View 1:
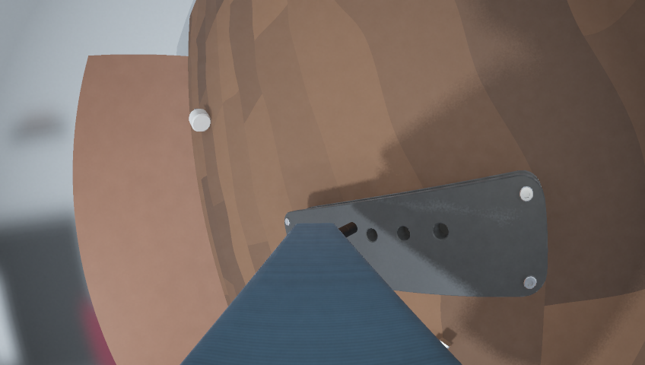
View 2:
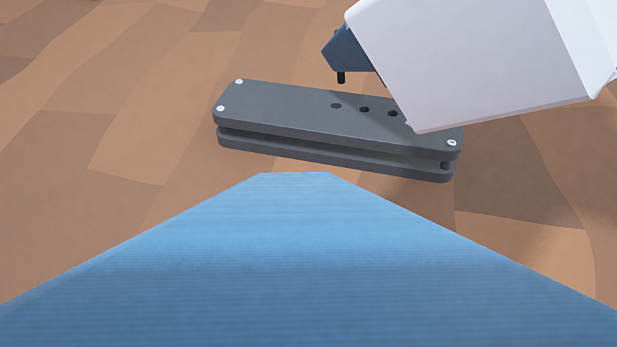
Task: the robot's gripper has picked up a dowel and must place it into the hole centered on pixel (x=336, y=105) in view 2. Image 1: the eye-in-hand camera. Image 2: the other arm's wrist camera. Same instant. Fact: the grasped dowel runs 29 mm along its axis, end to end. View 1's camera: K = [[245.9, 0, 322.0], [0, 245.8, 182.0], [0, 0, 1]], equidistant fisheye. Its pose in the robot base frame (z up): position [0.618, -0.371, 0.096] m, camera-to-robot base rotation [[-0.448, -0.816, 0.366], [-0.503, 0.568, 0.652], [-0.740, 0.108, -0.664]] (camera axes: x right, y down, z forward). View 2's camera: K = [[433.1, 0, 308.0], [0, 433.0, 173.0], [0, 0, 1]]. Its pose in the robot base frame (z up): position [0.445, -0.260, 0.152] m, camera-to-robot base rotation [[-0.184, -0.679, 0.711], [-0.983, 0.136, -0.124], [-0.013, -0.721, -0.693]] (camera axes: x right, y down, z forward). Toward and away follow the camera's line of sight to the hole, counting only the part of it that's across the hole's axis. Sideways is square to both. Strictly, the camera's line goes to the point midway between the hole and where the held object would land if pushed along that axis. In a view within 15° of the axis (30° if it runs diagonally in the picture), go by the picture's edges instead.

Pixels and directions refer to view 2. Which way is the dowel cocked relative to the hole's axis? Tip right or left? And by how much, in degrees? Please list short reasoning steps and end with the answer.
Tip at (341, 82)
10 mm back along its center line: (340, 66)
If it were straight, that would be at (342, 64)
The difference has a component of 1.7 px left
At about 2.01 px/mm, that's 1.7 / 2.01 = 0.8 mm
Its tail end leans asin(0.8 / 10) = 5° that way, so its tip points right
Final answer: 5 degrees right
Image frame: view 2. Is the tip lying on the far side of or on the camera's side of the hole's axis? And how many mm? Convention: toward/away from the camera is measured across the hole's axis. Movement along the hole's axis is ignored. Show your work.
View 2: tip at (341, 82), hole at (336, 105)
View 1: tip at (353, 227), hole at (371, 235)
Let g be the gap along the axis, d the offset away from view 2's camera, and s the offset to the right in view 2
s ≈ 2.2 mm
In view 2 it looks 11.8 mm out along the axis: 0.82 g + 0.57 d = 11.8
In view 1 it looks -5.2 mm across the axis (down is positive): -0.99 d + 0.12 s = -5.2
Solving: g = 10.6 mm, d = 5.5 mm
Final answer: 5.5 mm to the far side
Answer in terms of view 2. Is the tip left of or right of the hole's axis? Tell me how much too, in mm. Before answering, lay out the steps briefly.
Tip at (341, 82), hole at (336, 105)
Gap along the axis ≈ 10.5 mm
Pushed straight in, it lands at (340, 99)
Its miss has a component of 4.2 px right
Scale that way ≈ 1.9 px/mm
Offset = 4.2 / 1.9 = 2.2 mm
Final answer: 2.2 mm right
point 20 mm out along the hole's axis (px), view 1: (335, 250)
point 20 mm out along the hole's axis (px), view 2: (337, 71)
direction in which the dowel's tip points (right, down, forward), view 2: [0.11, 0.64, 0.76]
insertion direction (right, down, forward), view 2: [0.01, 0.72, 0.69]
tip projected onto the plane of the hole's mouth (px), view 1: (371, 220)
